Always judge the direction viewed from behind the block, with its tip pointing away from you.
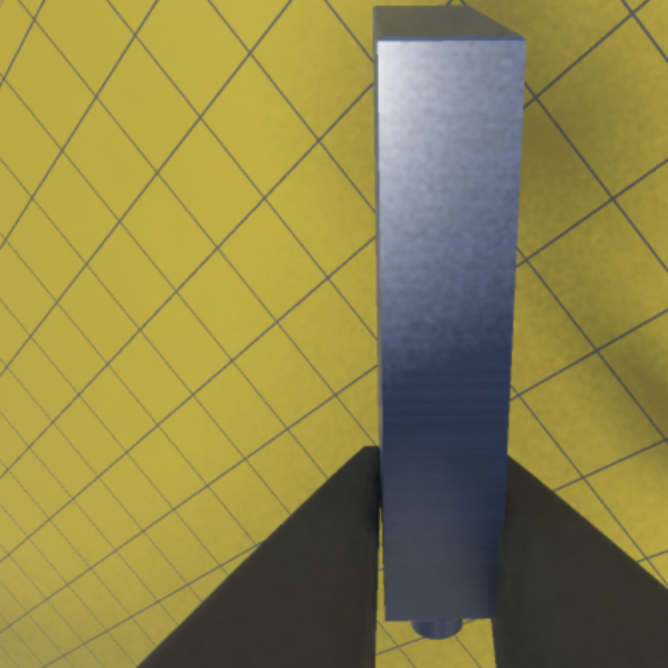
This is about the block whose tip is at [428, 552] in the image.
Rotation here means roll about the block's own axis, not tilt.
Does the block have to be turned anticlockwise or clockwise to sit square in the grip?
clockwise
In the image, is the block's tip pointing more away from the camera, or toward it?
away
